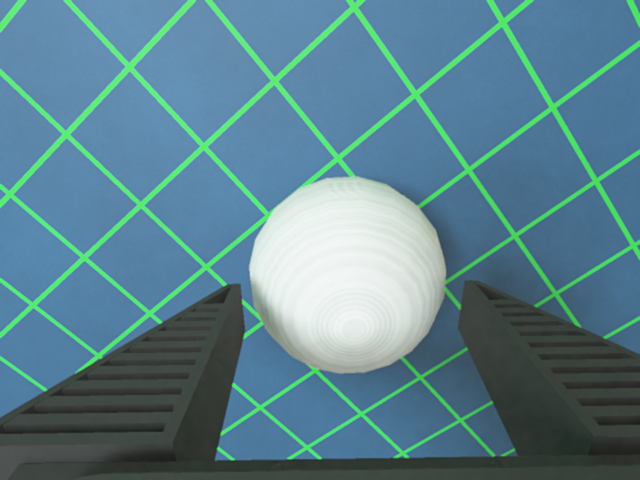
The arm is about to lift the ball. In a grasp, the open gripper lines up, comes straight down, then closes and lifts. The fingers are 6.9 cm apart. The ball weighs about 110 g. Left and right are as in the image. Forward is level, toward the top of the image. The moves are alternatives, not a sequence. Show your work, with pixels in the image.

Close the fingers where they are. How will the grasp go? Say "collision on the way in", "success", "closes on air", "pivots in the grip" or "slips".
Open fingertips: (243, 307) and (460, 304)
Their height above the table: 6.0 cm
Way in: clear.
The fingers overlap it by 1.1 cm from their tips.
They meet a corner or a slope.
That's too steep for friction to hold.
Answer: slips

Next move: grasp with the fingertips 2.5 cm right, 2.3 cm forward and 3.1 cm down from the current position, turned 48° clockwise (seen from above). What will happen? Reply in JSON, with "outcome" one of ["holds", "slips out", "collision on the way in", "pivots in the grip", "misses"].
Open fingertips: (353, 135) and (470, 267)
Their height above the table: 2.8 cm
Way in: clear.
The fingers overlap it by 3.0 cm from their tips.
They meet a corner or a slope.
That's too steep for friction to hold.
Answer: {"outcome": "slips out"}
